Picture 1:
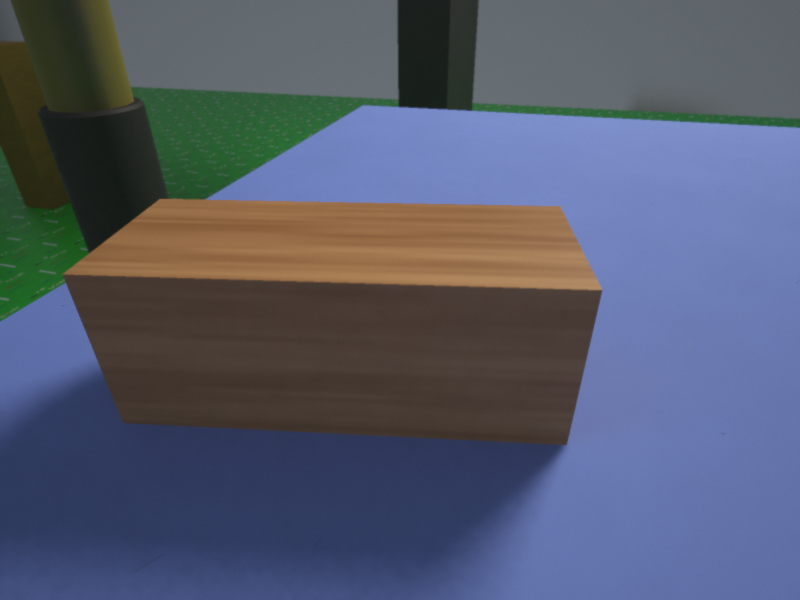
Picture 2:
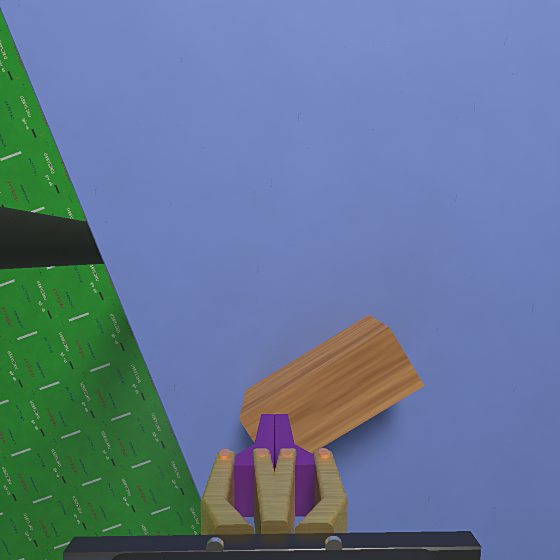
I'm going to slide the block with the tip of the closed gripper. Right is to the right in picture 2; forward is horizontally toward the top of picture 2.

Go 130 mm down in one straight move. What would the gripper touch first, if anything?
The block
